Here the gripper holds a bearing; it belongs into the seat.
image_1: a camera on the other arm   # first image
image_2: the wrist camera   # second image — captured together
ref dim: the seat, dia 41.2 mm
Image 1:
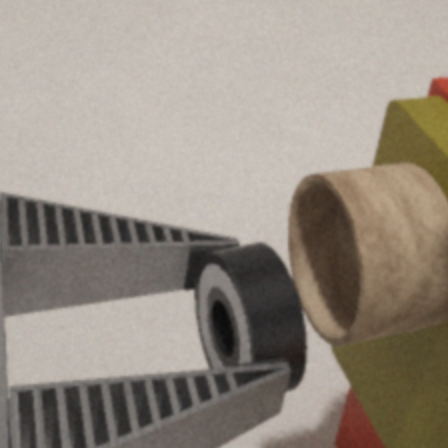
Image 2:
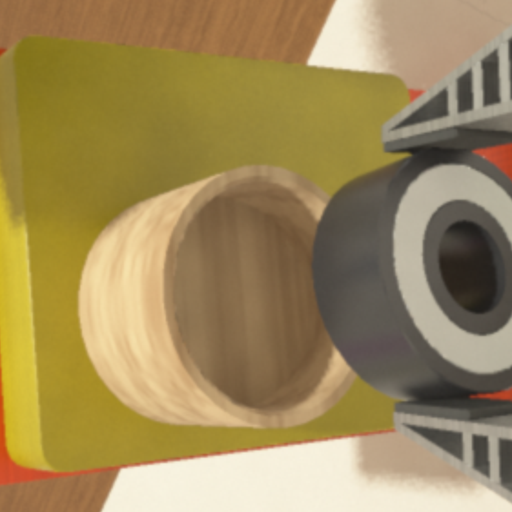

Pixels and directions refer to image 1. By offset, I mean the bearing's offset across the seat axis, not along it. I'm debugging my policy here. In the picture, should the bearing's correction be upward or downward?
Upward

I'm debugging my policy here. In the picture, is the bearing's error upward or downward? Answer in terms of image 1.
Downward

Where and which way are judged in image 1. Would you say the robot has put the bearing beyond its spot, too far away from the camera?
Yes

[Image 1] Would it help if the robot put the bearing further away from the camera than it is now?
No

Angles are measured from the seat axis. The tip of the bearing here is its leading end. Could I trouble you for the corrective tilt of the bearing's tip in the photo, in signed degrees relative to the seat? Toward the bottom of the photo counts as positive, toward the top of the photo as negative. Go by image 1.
+4°

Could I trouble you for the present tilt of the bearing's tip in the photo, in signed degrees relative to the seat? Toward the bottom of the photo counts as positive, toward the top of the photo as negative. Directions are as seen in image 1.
-4°

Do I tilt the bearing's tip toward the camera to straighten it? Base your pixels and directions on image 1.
Yes.
